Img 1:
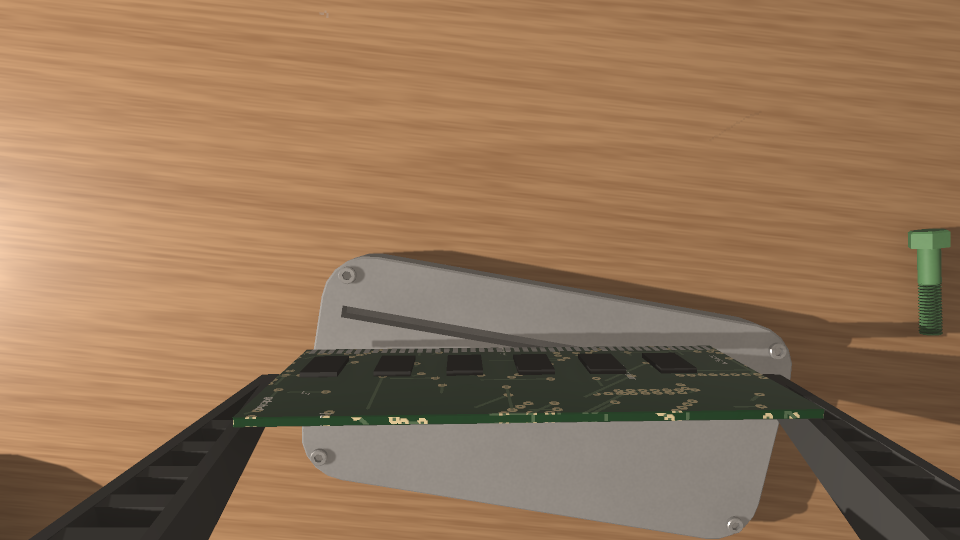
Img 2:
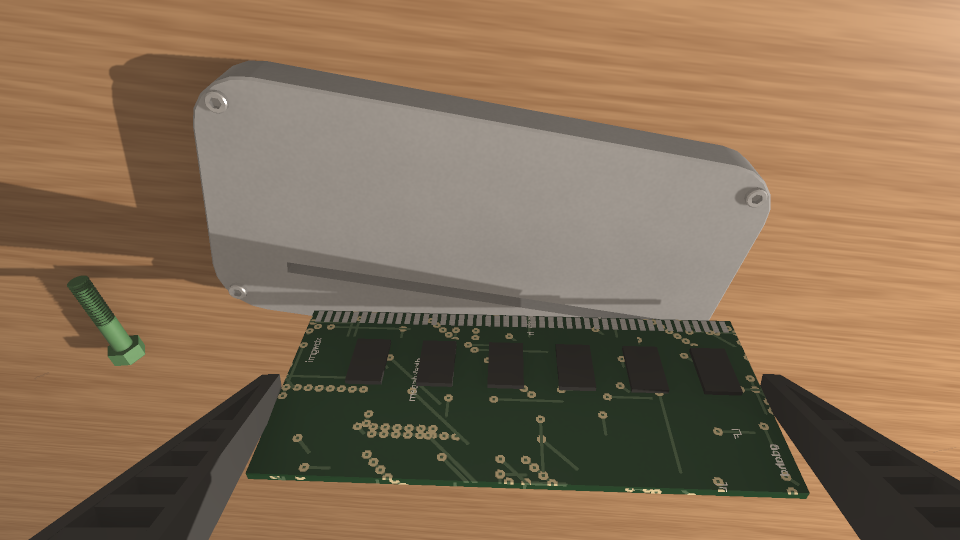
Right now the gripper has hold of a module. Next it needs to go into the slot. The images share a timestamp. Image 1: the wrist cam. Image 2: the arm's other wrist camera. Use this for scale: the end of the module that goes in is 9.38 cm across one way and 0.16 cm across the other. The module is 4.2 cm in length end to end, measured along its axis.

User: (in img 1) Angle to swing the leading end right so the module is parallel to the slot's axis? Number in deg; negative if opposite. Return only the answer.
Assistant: 1
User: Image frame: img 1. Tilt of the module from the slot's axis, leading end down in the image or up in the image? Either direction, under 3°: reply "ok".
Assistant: ok
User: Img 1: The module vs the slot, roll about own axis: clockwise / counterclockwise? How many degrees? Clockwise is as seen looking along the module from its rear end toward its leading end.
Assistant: 10° counterclockwise
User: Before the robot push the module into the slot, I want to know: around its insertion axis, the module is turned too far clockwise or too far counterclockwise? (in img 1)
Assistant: Too far counterclockwise
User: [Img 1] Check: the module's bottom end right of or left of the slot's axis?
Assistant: left
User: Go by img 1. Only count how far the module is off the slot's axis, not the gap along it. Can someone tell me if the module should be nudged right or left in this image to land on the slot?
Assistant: It should be nudged right.
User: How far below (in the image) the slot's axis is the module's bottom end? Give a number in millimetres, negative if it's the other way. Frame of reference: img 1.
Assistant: -0.2
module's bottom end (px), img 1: (511, 350)
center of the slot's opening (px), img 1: (535, 344)
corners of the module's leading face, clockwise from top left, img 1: (317, 349), (699, 345), (699, 352), (317, 356)
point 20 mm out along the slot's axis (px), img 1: (545, 368)
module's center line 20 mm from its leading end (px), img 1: (520, 376)
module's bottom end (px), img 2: (519, 317)
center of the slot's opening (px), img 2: (492, 298)
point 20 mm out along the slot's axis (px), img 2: (491, 360)
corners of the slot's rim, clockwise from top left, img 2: (292, 263), (681, 322), (676, 331), (292, 273)
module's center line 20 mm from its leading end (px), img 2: (521, 385)
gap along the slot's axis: 6.4 mm
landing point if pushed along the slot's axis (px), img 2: (518, 299)
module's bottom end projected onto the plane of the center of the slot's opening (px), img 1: (509, 344)
